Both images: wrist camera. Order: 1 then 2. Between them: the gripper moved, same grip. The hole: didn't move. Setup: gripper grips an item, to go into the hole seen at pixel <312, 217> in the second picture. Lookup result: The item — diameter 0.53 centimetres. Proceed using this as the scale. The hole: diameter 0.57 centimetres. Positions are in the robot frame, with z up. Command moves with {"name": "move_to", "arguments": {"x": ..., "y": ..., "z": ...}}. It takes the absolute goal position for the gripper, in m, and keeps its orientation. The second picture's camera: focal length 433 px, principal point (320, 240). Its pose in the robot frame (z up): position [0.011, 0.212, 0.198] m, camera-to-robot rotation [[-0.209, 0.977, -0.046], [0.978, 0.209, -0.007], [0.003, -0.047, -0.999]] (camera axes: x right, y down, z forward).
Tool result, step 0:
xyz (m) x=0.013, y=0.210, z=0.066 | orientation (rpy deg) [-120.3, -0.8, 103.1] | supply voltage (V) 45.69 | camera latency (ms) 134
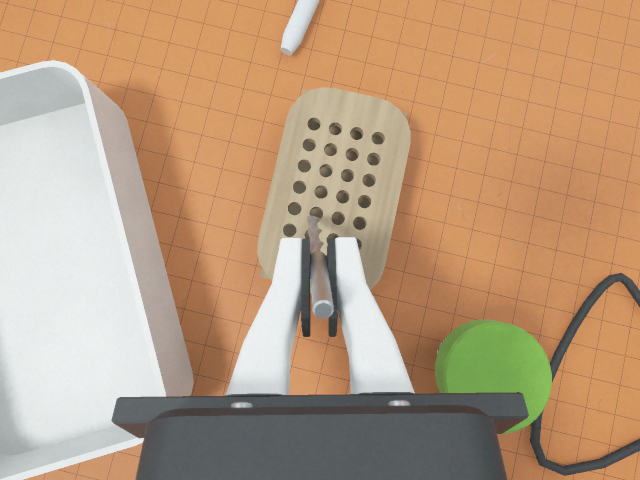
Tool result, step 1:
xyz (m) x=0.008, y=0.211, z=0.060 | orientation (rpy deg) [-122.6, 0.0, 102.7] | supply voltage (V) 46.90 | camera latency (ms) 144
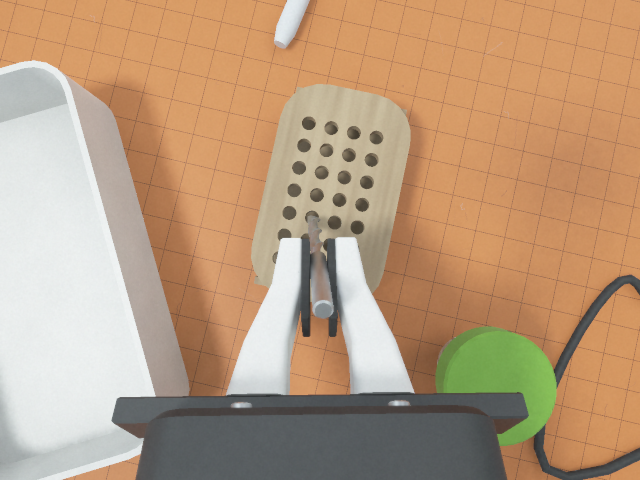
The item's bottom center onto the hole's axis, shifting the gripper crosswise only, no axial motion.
{"name": "move_to", "arguments": {"x": 0.008, "y": 0.210, "z": 0.060}}

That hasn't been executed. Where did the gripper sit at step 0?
x=0.013, y=0.210, z=0.066

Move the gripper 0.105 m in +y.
{"name": "move_to", "arguments": {"x": 0.008, "y": 0.316, "z": 0.060}}
